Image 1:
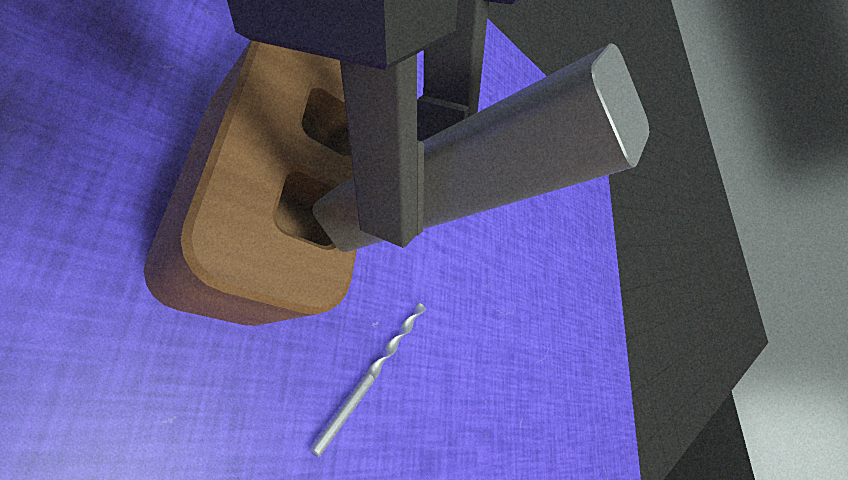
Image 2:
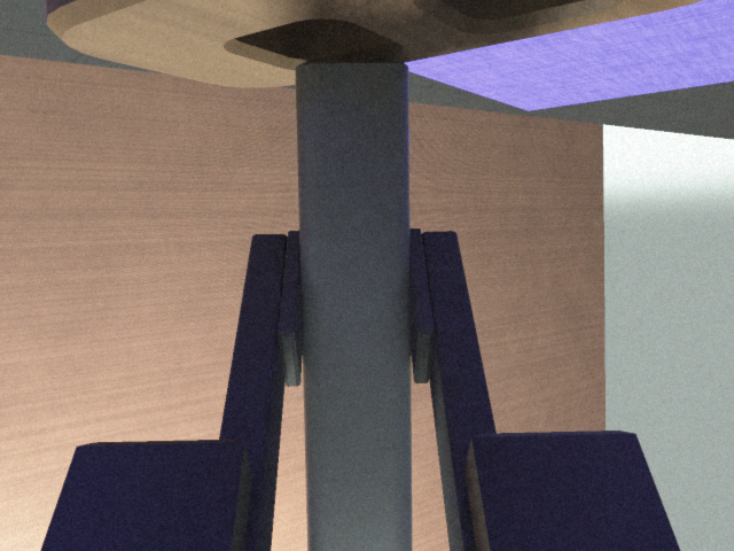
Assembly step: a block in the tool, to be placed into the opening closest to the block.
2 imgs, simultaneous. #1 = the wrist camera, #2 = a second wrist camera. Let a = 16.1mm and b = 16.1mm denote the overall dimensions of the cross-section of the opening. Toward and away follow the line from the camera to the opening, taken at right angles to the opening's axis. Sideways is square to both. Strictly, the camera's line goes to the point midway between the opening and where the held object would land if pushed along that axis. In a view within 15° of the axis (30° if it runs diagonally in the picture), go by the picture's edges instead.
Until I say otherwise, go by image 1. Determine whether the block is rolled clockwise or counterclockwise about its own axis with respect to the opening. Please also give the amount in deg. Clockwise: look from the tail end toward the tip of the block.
34.4 degrees clockwise

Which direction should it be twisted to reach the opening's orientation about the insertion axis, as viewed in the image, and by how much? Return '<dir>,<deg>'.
counterclockwise,34.4

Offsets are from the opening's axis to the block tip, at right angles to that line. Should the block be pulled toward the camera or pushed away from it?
pulled

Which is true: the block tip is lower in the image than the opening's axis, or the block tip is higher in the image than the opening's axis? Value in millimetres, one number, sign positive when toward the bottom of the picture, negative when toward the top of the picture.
6

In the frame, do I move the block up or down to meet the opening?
up
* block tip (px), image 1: (344, 217)
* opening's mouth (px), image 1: (313, 207)
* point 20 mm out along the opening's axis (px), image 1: (361, 180)
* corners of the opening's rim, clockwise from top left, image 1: (291, 164), (347, 192), (335, 249), (274, 225)
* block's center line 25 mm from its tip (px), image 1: (411, 189)
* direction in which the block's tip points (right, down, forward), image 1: [-0.68, 0.18, 0.71]
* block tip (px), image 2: (352, 73)
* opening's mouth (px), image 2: (314, 48)
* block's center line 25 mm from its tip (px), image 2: (355, 258)
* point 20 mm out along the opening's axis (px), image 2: (321, 209)
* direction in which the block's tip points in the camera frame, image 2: [-0.01, -0.99, -0.10]
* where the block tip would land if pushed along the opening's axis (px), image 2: (351, 60)
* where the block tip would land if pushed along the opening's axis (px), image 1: (341, 218)
